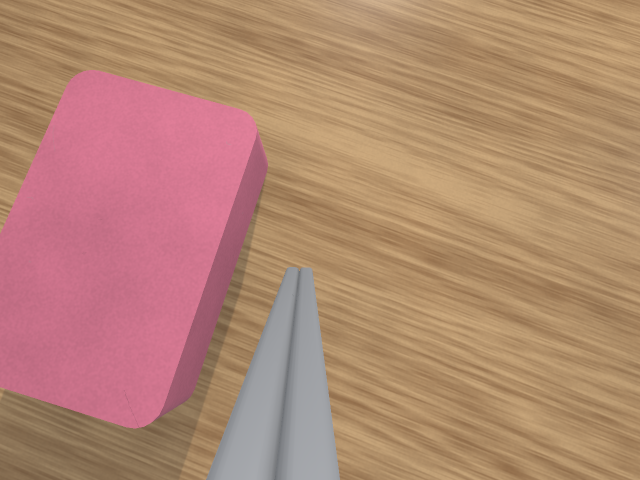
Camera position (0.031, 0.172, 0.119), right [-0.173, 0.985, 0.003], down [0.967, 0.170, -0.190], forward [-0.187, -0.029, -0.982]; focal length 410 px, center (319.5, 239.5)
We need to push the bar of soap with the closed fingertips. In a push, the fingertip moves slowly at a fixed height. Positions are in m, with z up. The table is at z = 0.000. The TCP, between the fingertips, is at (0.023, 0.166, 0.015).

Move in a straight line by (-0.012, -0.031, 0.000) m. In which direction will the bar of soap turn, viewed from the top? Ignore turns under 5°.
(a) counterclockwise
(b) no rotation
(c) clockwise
a

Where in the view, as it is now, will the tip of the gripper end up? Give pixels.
(190, 218)

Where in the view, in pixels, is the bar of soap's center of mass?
(133, 242)

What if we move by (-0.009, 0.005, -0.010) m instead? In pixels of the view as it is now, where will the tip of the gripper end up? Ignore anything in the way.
(326, 258)

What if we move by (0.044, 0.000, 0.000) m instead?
(265, 469)

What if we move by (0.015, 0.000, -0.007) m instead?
(291, 341)

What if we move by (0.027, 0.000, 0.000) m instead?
(279, 396)
